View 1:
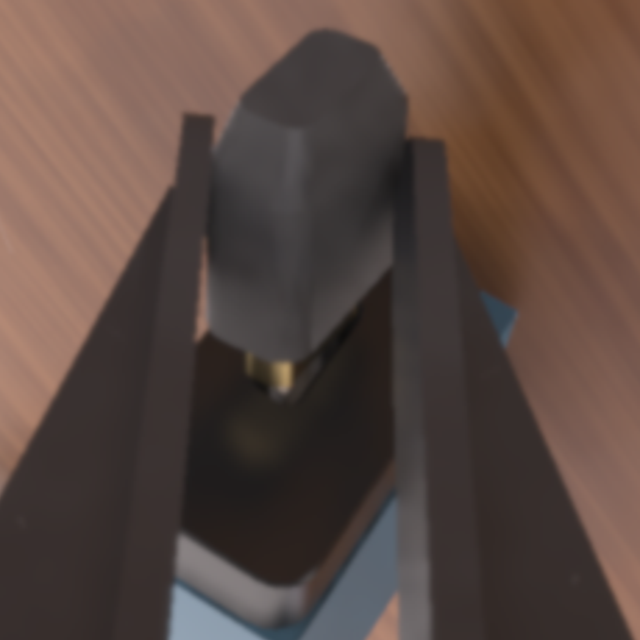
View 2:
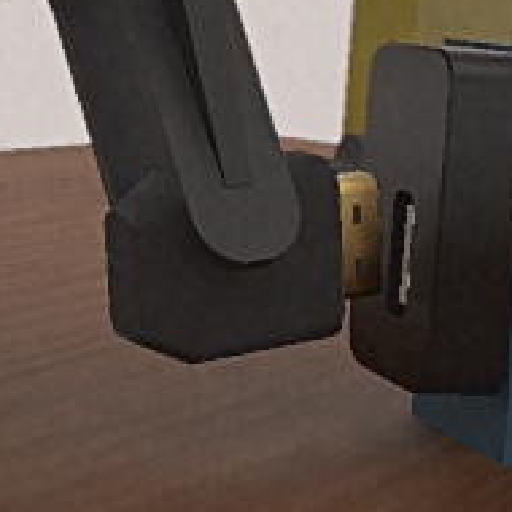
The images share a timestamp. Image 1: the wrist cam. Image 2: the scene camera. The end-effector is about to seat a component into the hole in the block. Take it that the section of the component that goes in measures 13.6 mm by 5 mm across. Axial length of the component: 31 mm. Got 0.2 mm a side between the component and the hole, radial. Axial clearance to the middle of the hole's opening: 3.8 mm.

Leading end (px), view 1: [301, 339]
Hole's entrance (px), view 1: [309, 344]
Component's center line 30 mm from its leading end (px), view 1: [311, 83]
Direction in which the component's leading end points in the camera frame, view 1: [0.02, 0.74, 0.67]
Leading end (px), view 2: [369, 232]
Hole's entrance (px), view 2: [399, 253]
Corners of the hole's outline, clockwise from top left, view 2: [395, 187], [415, 194], [404, 320], [384, 311]
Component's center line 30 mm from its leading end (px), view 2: [127, 275]
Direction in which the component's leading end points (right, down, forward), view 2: [0.91, -0.11, 0.40]
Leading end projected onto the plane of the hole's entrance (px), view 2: [401, 234]
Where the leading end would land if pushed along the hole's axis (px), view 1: [297, 360]
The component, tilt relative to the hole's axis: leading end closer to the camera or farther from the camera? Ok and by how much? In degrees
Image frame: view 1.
Closer, 12.6°
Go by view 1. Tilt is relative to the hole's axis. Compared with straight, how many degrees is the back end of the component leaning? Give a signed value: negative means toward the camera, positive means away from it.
+12.6°
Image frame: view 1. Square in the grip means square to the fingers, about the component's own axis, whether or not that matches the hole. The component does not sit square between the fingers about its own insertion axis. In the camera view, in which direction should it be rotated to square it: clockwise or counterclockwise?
Counterclockwise
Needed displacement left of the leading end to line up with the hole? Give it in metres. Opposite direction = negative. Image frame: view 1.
-0.0008
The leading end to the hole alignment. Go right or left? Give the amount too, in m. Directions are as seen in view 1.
Right, 0.0008 m
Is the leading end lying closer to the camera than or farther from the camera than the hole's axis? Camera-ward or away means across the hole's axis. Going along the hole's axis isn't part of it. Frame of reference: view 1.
Closer
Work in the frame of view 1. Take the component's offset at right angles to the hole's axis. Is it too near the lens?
Yes
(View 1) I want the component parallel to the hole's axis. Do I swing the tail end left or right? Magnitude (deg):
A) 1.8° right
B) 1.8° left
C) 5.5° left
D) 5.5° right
D
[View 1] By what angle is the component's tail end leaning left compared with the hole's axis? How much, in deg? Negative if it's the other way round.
+5.5
